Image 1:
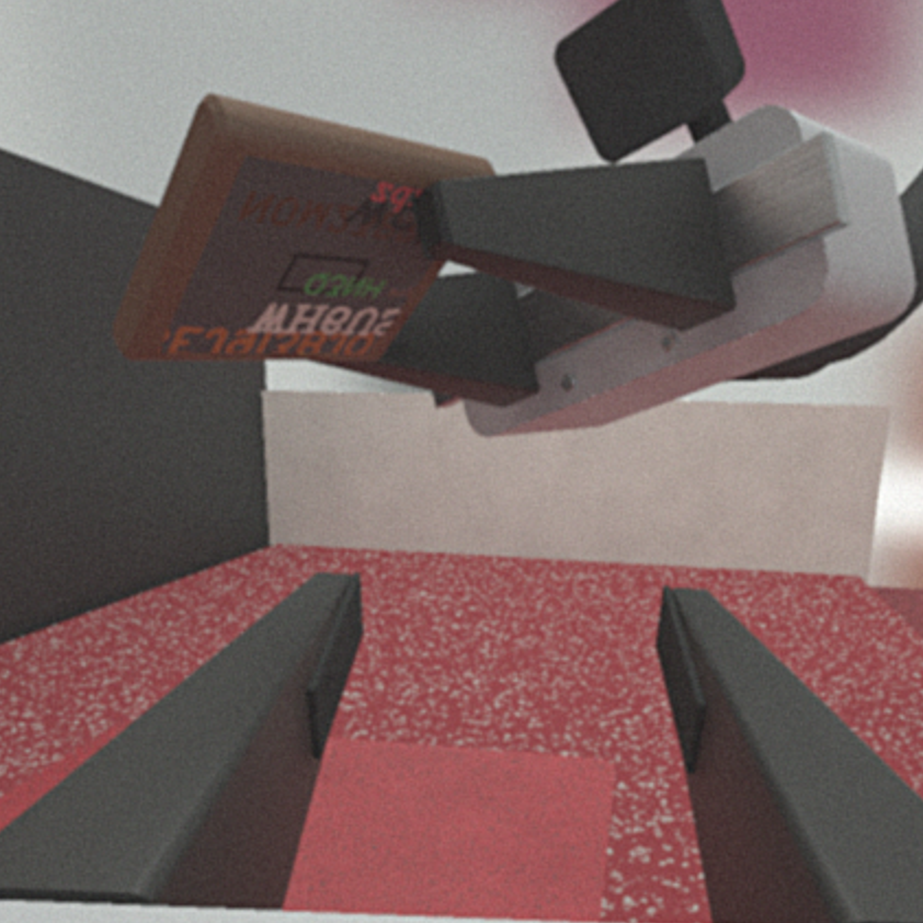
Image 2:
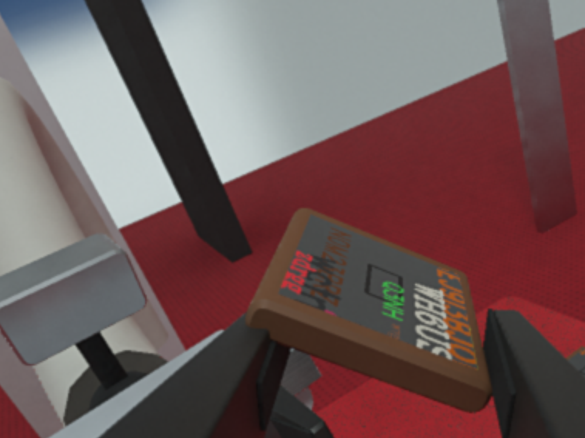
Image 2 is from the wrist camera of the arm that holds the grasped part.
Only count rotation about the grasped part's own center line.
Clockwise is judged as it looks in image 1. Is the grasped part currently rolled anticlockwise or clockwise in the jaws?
Anticlockwise

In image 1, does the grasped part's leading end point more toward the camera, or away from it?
Toward

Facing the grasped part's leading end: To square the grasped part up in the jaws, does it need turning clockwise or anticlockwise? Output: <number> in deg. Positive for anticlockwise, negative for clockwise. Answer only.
-20.9

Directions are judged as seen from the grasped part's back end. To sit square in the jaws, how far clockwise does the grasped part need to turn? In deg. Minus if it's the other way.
-20.9

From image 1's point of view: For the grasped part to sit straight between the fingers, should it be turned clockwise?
Yes
